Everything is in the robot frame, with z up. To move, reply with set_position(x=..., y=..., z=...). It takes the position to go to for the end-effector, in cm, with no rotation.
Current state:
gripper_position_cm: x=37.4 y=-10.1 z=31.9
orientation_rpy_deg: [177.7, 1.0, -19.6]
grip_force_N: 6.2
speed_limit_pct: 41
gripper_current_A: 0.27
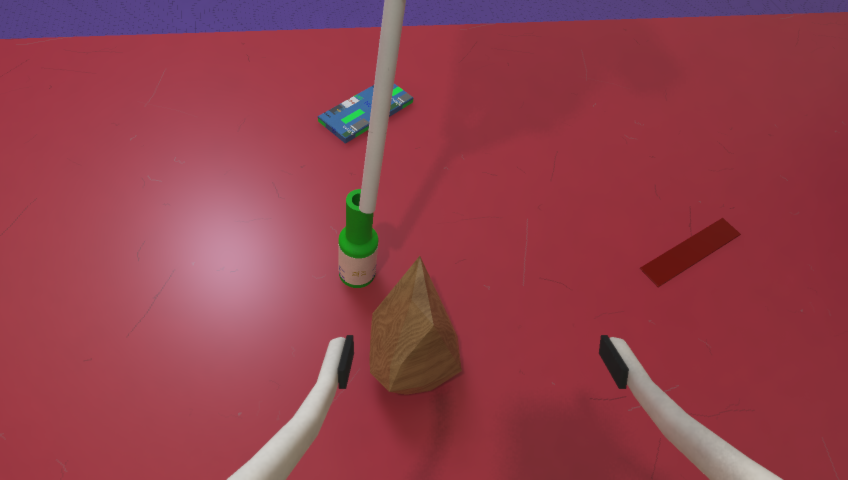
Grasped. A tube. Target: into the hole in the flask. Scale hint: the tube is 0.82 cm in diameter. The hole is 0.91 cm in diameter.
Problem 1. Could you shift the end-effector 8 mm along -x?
set_position(x=36.6, y=-10.1, z=31.9)
